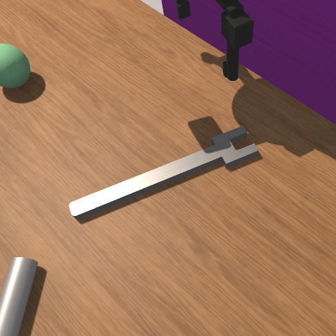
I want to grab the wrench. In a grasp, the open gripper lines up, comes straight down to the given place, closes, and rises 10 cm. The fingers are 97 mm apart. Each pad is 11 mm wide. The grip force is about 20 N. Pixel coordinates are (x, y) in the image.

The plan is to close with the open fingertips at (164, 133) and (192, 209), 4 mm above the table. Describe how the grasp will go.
It's held firmly, and lifts cleanly.
